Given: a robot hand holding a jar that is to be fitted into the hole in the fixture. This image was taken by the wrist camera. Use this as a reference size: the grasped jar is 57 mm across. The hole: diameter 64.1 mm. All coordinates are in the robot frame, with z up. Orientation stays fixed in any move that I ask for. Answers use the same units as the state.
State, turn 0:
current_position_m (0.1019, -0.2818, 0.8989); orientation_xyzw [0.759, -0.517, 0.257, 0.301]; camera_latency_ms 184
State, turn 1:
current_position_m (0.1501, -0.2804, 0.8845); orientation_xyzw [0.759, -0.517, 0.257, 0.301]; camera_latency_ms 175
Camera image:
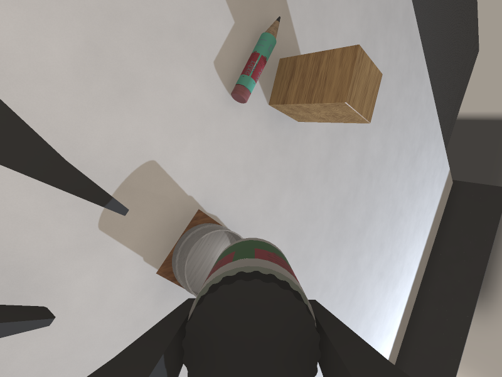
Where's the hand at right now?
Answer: (0.1501, -0.2804, 0.8845)
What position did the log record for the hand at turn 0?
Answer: (0.1019, -0.2818, 0.8989)
